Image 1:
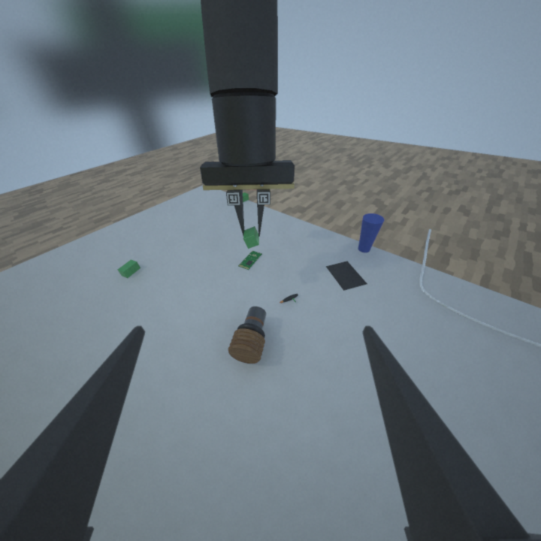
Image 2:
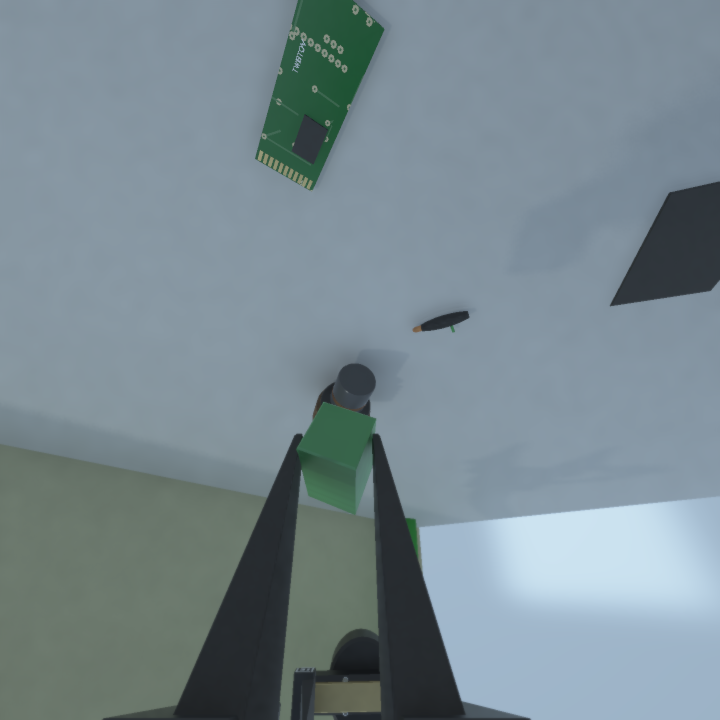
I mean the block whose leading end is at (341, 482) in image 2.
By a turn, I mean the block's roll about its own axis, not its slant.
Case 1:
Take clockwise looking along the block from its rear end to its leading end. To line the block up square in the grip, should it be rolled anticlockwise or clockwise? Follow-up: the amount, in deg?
anticlockwise, 21 deg

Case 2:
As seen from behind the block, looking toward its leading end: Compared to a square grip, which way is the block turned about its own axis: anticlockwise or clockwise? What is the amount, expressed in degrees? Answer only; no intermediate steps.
clockwise, 21 deg

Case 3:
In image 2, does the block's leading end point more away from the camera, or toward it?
away

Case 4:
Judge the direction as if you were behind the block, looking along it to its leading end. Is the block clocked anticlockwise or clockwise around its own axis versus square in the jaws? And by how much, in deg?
clockwise, 21 deg
